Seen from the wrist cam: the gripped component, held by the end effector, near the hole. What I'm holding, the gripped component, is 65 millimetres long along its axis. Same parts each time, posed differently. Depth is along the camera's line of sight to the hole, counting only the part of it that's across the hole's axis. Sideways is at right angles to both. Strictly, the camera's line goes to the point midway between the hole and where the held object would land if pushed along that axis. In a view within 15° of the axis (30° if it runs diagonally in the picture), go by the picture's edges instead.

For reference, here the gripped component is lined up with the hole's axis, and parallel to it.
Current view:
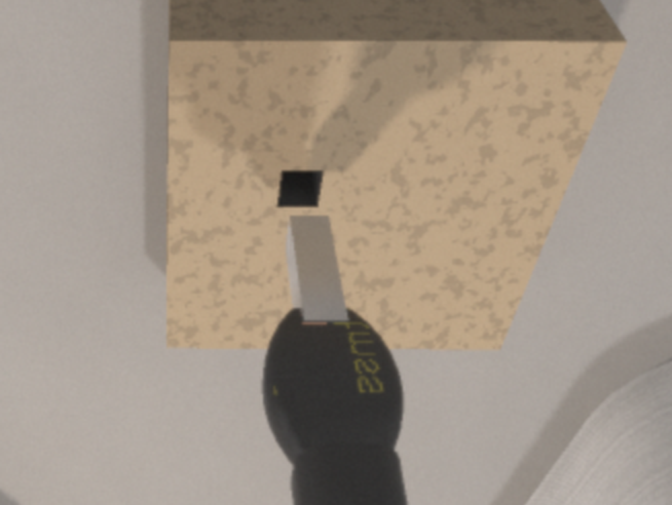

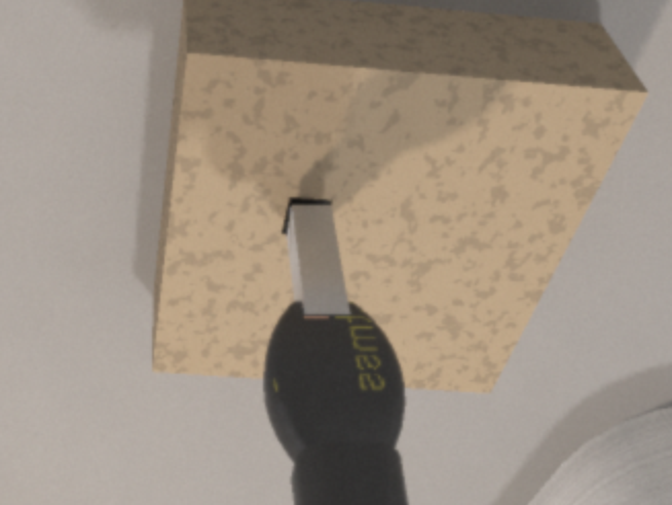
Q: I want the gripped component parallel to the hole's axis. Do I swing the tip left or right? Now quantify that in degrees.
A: 1° left

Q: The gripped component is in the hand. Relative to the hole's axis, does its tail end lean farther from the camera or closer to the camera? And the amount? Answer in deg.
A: 3° farther

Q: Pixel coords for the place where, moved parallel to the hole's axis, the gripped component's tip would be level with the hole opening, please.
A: (306, 207)

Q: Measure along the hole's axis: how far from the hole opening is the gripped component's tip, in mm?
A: 2.7 mm

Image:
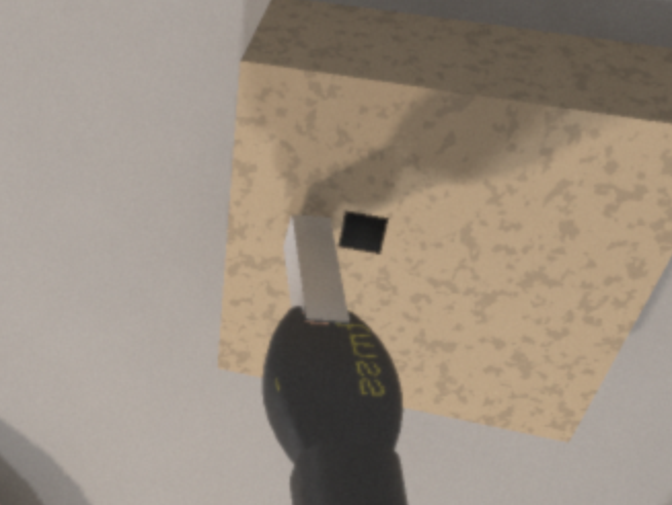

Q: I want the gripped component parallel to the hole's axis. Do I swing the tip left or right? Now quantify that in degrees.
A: 16° right

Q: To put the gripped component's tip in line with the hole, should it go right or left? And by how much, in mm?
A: 6.7 mm right

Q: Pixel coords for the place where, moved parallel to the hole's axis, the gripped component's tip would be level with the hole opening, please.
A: (310, 219)

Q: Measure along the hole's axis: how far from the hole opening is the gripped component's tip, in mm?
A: 2.6 mm

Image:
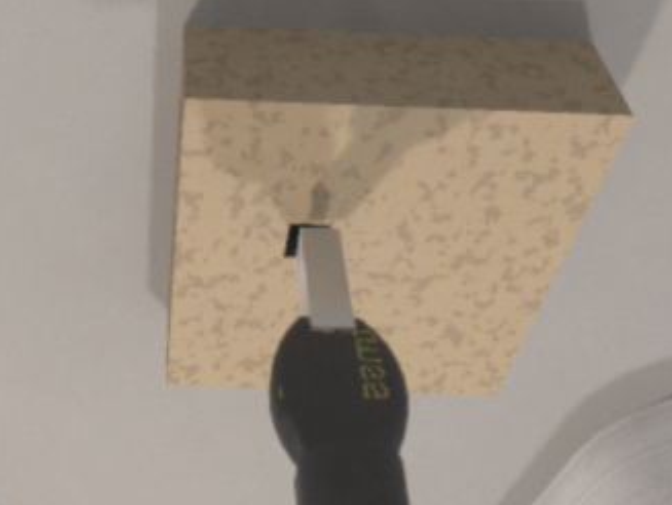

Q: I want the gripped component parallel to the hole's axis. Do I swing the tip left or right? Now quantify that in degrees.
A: 1° left

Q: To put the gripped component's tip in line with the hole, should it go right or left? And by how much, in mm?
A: 1.2 mm left

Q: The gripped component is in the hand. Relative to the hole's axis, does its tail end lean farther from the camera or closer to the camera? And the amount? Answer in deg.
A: 3° closer

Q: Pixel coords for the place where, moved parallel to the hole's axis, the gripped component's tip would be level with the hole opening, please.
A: (313, 221)

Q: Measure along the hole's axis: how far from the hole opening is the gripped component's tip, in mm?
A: 4.5 mm

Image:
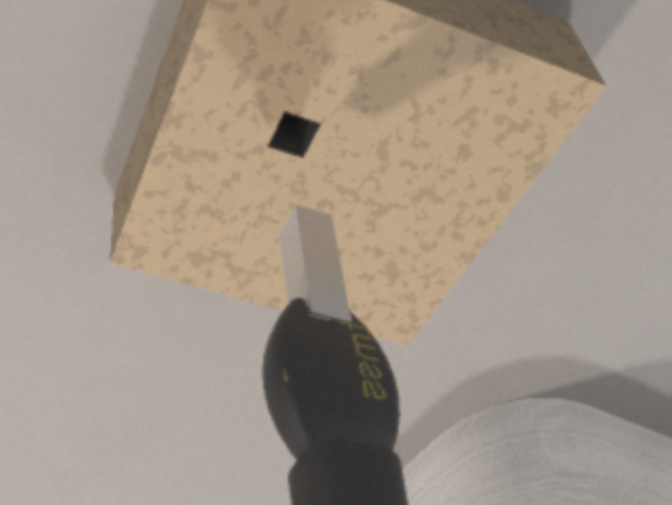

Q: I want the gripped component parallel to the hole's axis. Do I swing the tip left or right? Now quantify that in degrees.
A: 0°

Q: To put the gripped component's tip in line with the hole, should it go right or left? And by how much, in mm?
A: 0.4 mm right

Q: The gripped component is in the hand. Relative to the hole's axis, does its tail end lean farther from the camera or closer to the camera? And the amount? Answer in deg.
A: 1° farther

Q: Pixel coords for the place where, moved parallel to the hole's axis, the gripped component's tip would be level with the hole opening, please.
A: (292, 146)

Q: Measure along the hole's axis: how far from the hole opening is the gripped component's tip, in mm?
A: 17.0 mm

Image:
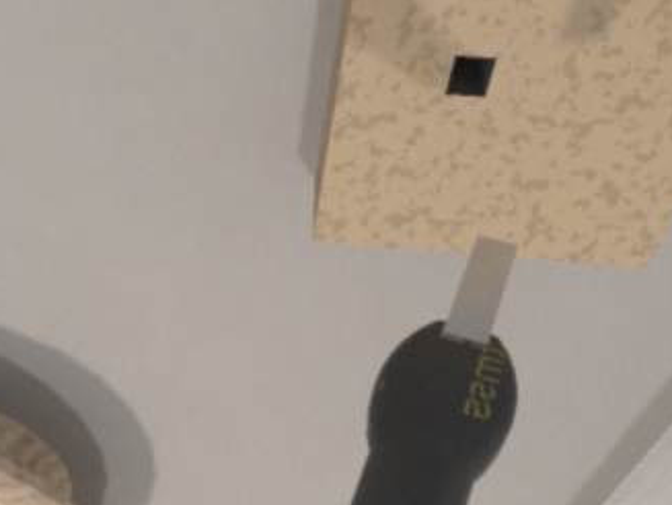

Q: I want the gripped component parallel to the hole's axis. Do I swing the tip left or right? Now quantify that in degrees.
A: 15° left

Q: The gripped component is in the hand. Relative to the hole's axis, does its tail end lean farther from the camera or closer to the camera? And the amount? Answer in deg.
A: 7° closer

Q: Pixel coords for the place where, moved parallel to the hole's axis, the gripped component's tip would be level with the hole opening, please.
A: (472, 131)

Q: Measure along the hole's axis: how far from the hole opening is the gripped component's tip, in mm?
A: 27.7 mm

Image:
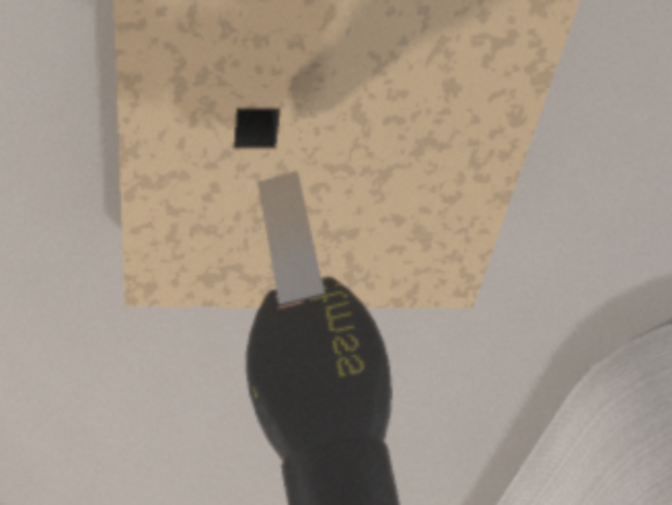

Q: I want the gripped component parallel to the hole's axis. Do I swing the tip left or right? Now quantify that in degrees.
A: 2° right

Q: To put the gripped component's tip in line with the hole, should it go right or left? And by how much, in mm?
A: 1.9 mm left

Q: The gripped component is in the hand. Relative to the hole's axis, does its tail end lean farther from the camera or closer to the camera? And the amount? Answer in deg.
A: 9° farther

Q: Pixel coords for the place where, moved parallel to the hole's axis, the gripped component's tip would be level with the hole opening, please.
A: (273, 141)

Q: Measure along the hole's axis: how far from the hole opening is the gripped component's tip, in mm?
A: 10.9 mm

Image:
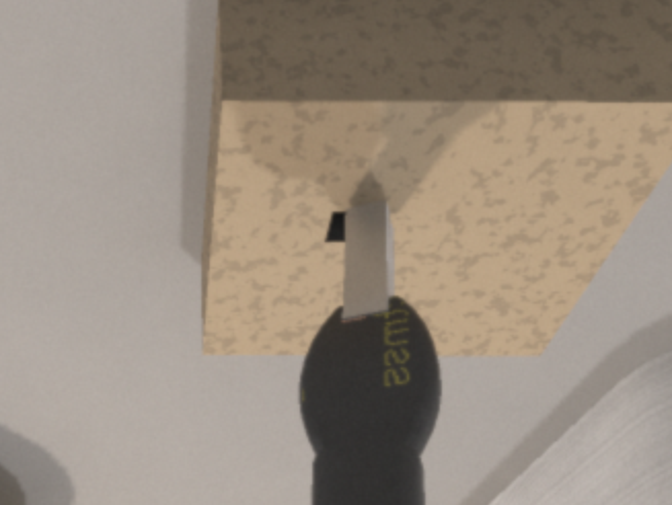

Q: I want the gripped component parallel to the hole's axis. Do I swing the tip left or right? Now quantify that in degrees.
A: 5° left

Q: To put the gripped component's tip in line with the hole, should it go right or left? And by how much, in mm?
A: 2.5 mm left

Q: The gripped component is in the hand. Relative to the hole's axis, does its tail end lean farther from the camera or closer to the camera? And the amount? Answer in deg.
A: 11° closer

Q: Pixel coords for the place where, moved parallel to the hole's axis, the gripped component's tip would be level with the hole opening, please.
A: (369, 211)

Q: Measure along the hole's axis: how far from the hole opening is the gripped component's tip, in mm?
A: 1.3 mm
